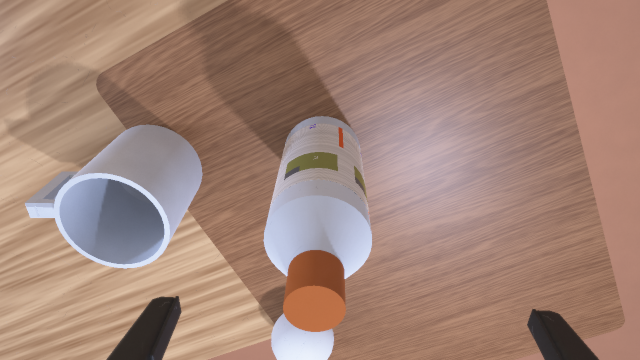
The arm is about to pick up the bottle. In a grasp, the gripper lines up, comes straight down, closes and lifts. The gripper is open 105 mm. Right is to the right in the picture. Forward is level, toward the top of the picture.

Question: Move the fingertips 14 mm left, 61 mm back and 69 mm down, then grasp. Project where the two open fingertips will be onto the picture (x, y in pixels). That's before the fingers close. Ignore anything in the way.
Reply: [212, 293] and [418, 301]

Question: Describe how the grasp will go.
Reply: It slips out as the fingers close.
